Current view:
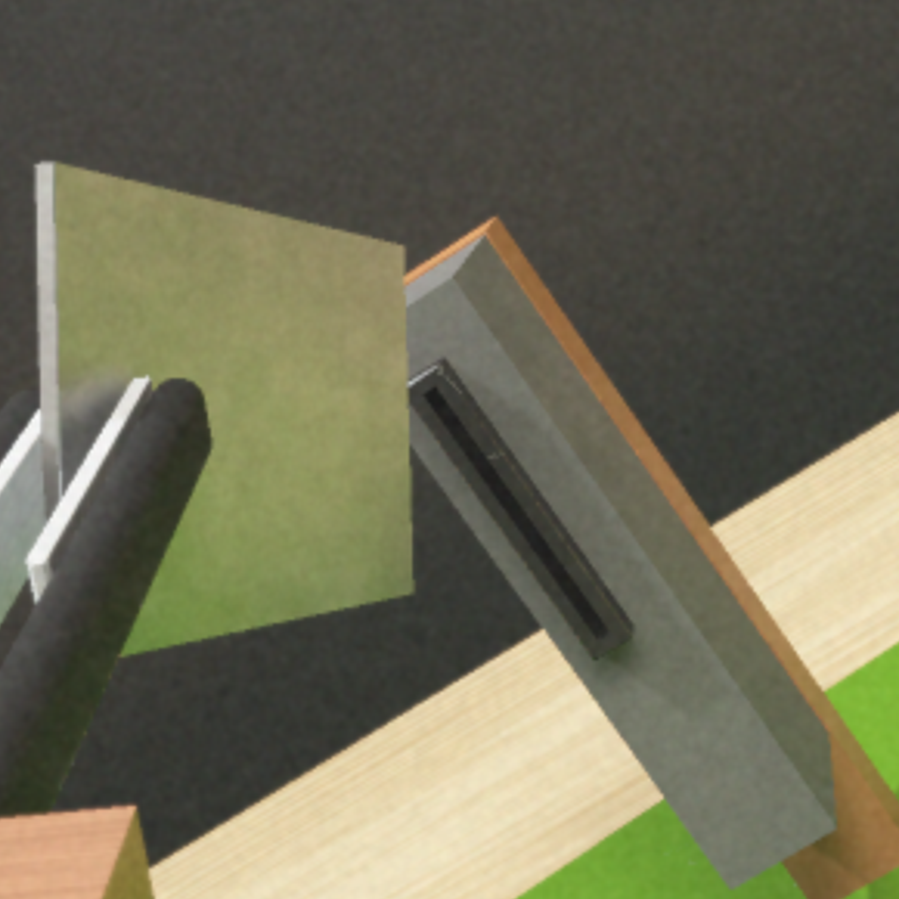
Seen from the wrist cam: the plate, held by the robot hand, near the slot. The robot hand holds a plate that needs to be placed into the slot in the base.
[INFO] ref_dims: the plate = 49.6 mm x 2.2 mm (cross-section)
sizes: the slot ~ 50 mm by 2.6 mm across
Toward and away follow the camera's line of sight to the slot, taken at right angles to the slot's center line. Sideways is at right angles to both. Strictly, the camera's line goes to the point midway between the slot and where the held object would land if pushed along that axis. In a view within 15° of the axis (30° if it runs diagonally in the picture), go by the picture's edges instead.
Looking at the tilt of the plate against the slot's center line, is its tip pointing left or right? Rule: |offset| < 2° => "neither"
right
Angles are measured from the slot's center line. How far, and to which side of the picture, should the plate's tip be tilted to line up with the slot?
17.9° to the left
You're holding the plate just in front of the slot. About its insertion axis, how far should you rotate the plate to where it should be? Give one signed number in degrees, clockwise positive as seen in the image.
-29.2°
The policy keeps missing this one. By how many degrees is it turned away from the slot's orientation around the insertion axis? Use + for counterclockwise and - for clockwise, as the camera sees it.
-29.2°
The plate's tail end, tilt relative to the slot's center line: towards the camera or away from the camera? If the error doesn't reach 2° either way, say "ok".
towards
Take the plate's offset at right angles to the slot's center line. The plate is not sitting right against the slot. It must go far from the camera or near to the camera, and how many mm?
Far from the camera, by 16.9 mm.
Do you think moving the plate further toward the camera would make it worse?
Yes
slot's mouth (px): (518, 515)
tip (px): (402, 419)
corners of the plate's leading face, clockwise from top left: (390, 246), (404, 245), (413, 593), (399, 593)
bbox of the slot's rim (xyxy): [422, 386, 611, 641]
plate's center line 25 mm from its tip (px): (327, 418)
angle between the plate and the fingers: 28.2°
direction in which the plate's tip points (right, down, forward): [0.22, 0.04, 0.97]
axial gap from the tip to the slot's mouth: 31.7 mm
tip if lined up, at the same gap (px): (492, 585)
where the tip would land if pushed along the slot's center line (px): (437, 365)
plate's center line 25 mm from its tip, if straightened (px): (368, 471)
